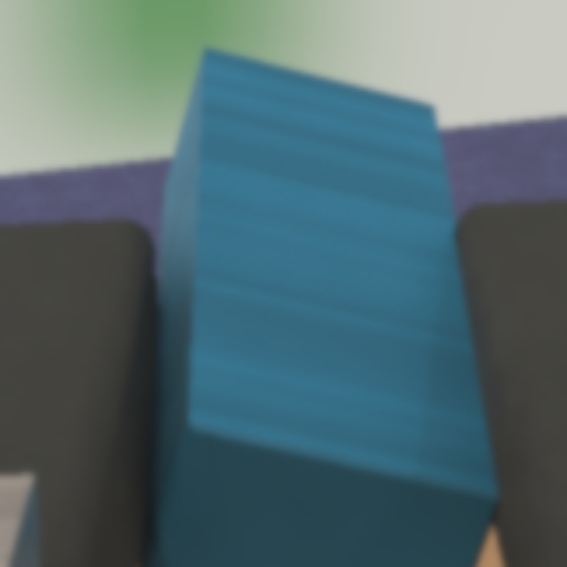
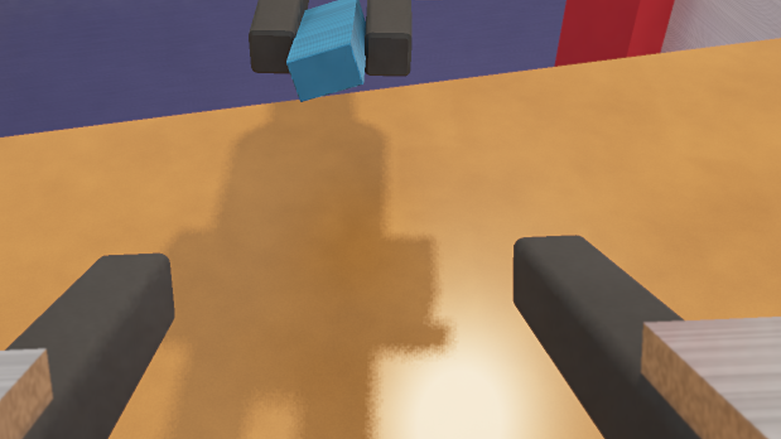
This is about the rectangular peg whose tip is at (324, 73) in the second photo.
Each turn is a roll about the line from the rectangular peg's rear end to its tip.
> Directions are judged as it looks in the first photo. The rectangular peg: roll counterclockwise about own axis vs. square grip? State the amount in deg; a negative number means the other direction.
-18.0

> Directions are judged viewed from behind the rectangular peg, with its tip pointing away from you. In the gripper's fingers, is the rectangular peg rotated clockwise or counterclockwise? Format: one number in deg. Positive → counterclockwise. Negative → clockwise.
-18.0

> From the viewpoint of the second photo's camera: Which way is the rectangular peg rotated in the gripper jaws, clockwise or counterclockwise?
Counterclockwise

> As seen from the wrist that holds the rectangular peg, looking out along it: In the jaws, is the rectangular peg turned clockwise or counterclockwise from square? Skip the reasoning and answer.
Clockwise
